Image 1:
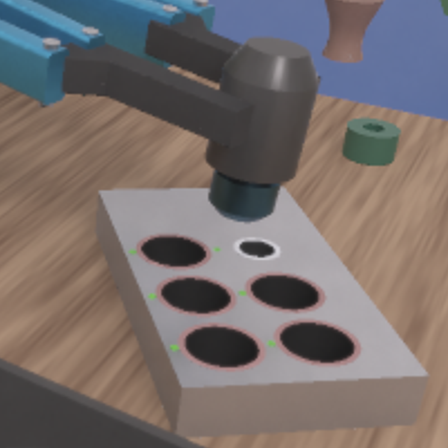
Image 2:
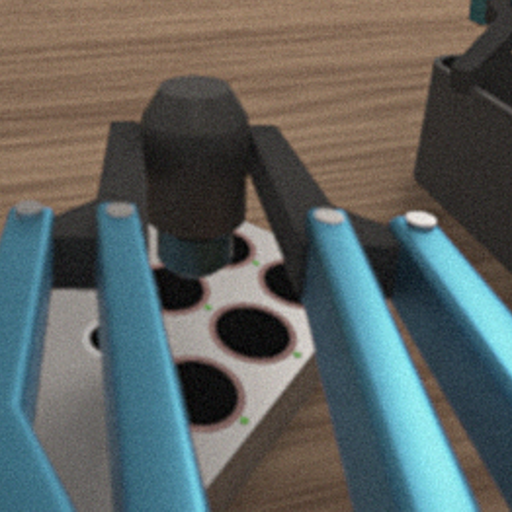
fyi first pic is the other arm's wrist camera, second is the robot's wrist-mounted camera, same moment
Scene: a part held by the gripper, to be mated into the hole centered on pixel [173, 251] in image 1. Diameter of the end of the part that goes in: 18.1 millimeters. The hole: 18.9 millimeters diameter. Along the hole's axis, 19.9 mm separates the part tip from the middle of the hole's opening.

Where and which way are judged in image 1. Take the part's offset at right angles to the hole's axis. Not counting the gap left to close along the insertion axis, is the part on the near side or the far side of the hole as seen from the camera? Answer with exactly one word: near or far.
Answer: near

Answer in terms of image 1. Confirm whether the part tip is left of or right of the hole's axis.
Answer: Right

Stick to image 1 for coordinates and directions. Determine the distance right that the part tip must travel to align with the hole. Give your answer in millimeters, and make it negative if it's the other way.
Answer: -17

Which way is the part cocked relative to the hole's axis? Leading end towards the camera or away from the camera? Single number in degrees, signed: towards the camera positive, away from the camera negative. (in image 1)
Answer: +1
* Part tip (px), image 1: (239, 211)
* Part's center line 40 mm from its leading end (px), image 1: (273, 68)
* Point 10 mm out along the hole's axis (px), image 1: (177, 220)
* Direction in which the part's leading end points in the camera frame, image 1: [-0.13, 0.84, 0.53]
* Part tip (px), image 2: (193, 263)
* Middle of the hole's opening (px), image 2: (196, 391)
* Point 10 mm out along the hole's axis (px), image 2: (199, 356)
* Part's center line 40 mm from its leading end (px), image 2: (194, 109)
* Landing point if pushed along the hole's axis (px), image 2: (189, 329)
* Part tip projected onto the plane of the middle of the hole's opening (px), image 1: (229, 275)
